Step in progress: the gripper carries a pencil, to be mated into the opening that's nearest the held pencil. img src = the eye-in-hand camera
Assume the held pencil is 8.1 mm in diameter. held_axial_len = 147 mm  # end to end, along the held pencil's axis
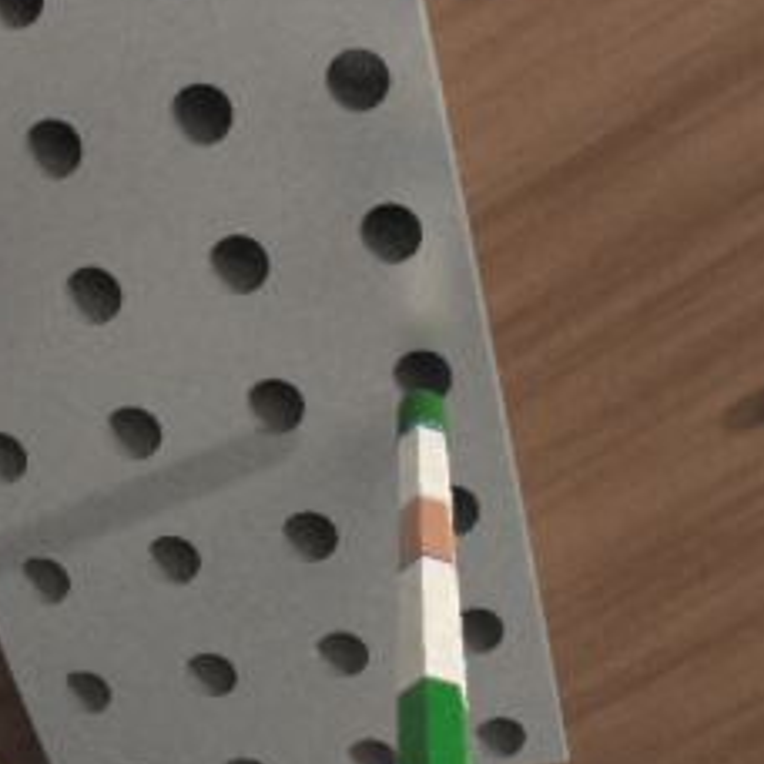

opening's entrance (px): (421, 378)
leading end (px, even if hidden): (421, 409)
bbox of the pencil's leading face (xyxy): [403, 392, 439, 425]
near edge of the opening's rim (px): (420, 349)
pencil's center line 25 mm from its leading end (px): (423, 470)
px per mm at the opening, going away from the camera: 5.2
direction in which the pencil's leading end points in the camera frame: [0.00, -0.32, 0.95]
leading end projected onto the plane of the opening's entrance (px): (420, 381)
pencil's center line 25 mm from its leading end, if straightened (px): (423, 470)
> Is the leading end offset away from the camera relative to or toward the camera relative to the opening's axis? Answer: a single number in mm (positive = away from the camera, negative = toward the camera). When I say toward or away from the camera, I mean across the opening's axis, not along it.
0.5
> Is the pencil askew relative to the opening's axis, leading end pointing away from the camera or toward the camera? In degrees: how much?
0 deg
